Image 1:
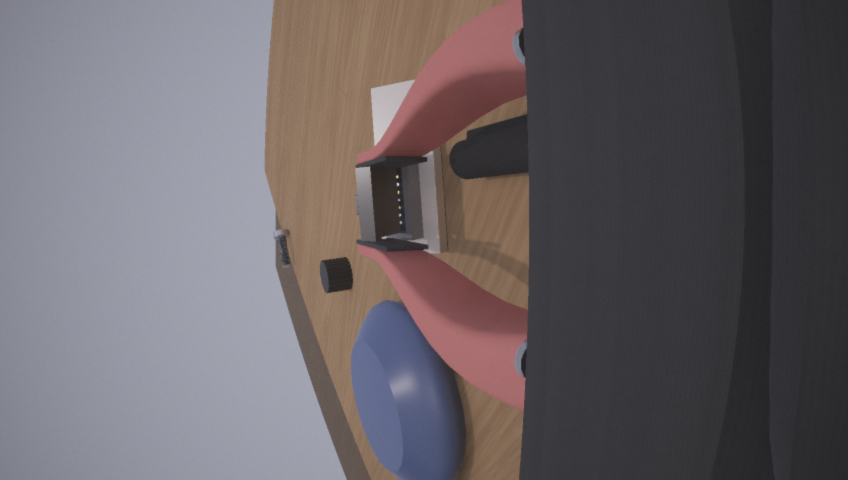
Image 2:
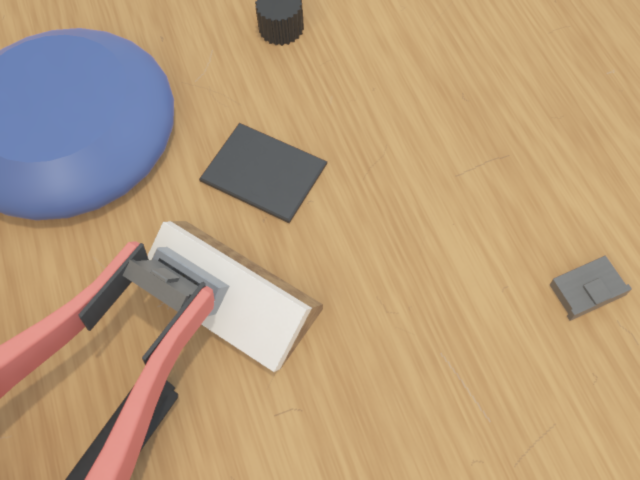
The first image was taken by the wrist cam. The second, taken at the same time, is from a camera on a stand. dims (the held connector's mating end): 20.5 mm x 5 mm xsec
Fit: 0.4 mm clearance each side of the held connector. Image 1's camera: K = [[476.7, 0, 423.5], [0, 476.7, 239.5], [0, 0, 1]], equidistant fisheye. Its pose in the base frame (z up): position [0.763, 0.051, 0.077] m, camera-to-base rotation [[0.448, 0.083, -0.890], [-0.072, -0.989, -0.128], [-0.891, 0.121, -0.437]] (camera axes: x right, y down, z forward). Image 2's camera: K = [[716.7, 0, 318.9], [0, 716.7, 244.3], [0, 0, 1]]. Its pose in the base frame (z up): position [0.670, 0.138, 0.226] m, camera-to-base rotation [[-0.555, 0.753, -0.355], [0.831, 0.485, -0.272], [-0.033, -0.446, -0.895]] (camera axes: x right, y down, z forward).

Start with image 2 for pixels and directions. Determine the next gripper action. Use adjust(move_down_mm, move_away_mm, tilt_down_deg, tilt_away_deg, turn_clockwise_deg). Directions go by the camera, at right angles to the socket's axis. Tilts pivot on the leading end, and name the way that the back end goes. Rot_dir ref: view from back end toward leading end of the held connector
adjust(0.0, 0.0, 0, 0, 0)
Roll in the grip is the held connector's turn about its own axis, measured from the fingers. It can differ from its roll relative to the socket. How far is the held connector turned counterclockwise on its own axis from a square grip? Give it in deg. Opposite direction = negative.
1
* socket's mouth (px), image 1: (396, 200)
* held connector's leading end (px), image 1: (392, 200)
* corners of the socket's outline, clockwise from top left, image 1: (386, 168), (401, 166), (406, 232), (391, 232)
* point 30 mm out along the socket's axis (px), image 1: (334, 209)
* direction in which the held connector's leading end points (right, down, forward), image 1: [0.51, -0.15, 0.85]
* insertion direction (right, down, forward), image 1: [0.51, -0.15, 0.85]
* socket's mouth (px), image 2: (181, 281)
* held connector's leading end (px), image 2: (177, 282)
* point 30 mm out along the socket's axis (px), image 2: (126, 290)
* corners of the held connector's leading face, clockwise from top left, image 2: (156, 259), (206, 291), (199, 305), (150, 272)
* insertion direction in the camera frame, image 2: [0.33, -0.03, 0.94]
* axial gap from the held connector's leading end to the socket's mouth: 2 mm
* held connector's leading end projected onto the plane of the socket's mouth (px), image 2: (181, 281)
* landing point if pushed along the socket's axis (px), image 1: (396, 200)
